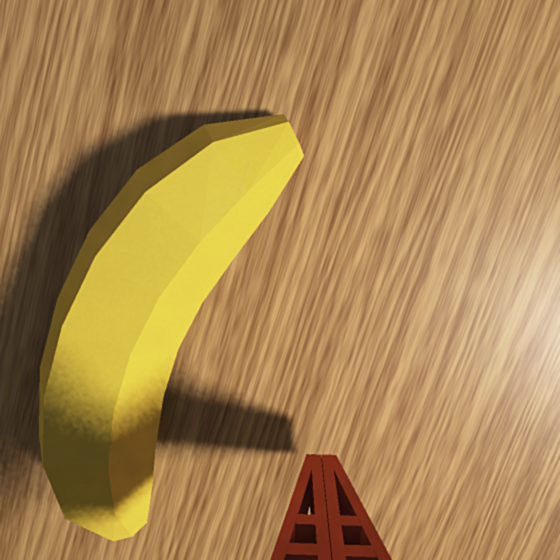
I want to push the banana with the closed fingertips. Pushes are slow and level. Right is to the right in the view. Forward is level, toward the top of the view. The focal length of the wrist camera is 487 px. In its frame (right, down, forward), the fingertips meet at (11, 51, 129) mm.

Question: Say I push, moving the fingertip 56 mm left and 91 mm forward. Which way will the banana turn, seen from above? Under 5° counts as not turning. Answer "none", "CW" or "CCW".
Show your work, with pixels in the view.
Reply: The push goes from (320, 471) to (84, 112).
In the view, it goes mostly up.
The center of mass is at (137, 330).
The push's line passes right of the center of mass.
Pushing up, right of the center of mass, turns it counterclockwise.
Answer: CCW

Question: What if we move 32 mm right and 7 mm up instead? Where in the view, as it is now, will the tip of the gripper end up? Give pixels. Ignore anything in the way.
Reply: (451, 488)

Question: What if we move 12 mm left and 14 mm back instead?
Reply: (275, 518)
